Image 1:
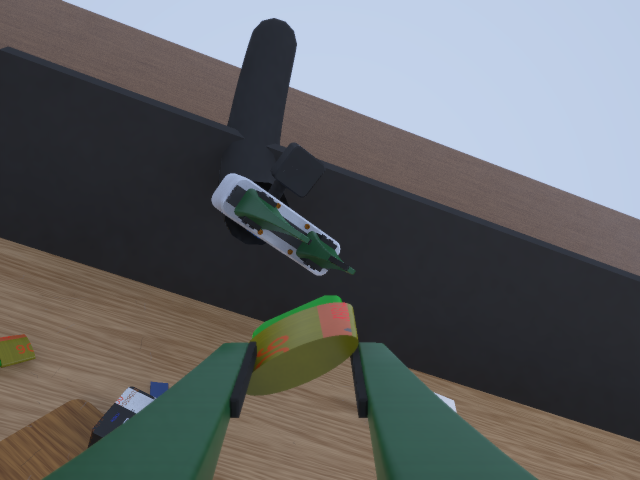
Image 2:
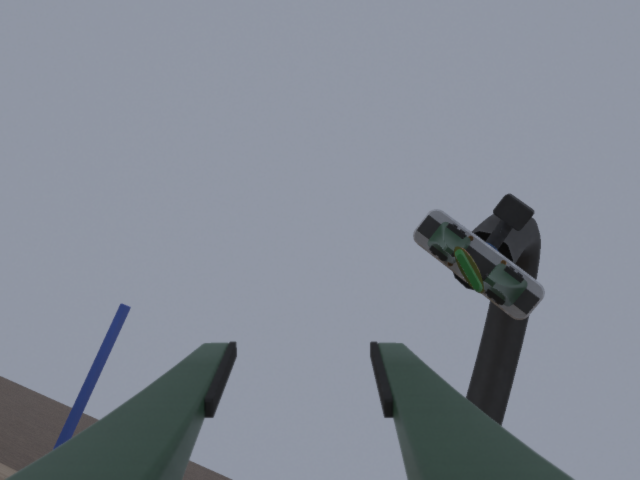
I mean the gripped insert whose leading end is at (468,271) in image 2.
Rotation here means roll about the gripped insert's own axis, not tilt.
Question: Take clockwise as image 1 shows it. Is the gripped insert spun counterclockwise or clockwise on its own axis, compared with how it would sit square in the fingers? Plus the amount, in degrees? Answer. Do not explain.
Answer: 24° counterclockwise

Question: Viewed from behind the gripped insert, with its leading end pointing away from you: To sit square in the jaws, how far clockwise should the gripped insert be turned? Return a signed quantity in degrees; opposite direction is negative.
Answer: 24

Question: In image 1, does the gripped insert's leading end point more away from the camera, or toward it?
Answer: away
